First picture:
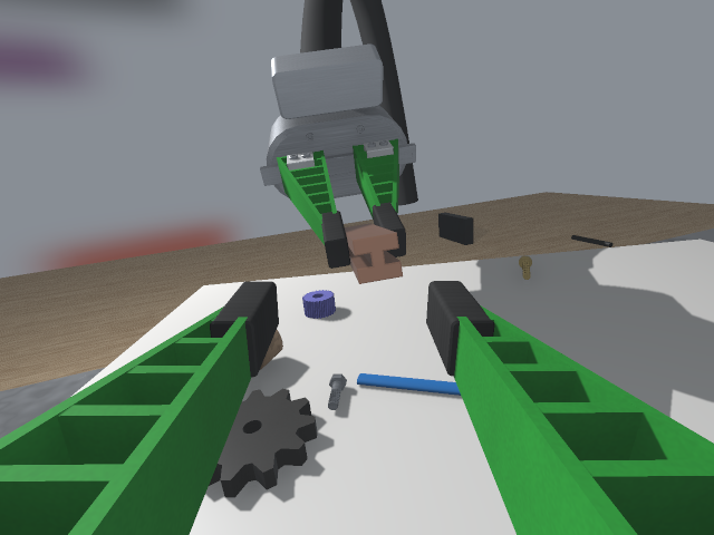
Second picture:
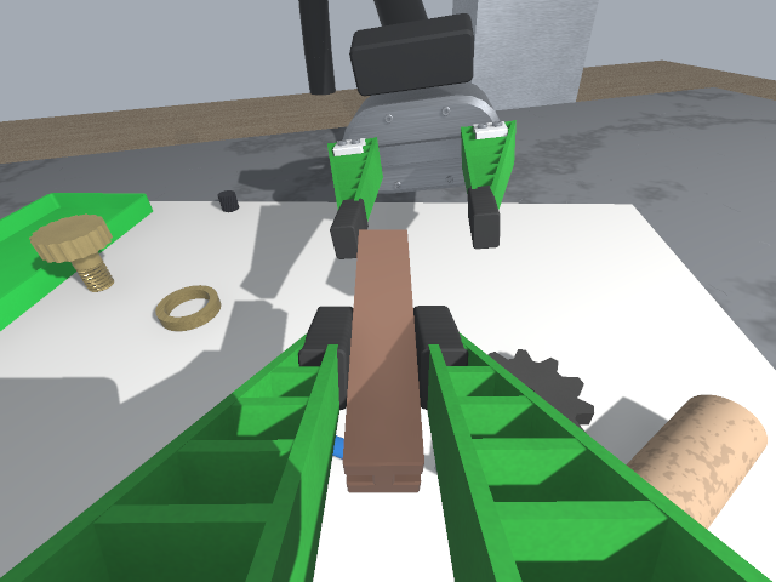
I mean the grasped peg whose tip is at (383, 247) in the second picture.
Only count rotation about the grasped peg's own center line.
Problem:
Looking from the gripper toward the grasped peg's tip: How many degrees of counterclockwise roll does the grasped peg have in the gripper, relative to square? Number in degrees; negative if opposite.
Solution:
0

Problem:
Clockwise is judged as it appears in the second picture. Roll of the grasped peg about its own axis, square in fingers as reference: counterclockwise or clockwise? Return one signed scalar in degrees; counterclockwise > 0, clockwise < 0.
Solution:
0
